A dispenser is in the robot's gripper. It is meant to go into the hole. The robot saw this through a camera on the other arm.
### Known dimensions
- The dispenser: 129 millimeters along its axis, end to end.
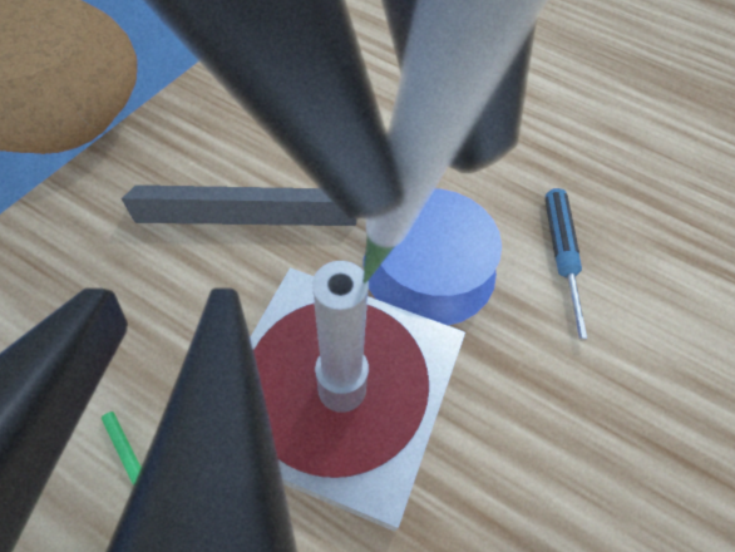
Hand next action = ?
Swing the dispenser's back end 23° away from the camera, pivoting on its leading end. Shift the dispenser 5.9 mm left and 0.8 mm towards the camera. Then slide it straight in.
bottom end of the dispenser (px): (364,281)
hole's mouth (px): (340,284)
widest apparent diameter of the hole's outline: 27 px
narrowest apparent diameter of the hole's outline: 23 px
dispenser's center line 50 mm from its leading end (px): (383,235)
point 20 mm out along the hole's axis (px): (339,236)
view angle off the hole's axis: 30°
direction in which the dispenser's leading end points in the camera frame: [-0.10, 0.12, 0.99]

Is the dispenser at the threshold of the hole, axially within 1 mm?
yes
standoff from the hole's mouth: 0.3 mm
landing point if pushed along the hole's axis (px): (364,282)
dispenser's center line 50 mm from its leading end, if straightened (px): (374,124)
